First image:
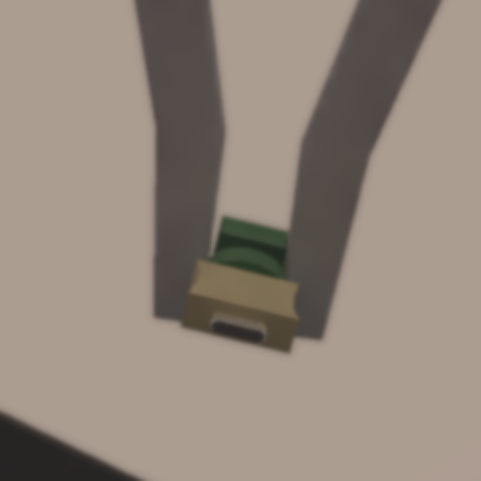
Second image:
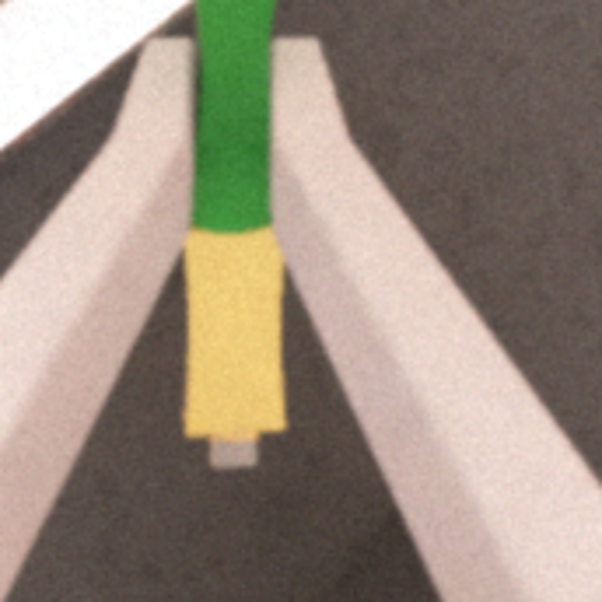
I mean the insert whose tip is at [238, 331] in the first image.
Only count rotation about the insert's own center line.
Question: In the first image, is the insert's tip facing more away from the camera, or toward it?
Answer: Toward
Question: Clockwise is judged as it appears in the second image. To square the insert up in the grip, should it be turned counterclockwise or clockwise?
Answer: Clockwise
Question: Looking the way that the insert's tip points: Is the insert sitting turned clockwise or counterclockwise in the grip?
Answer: Counterclockwise
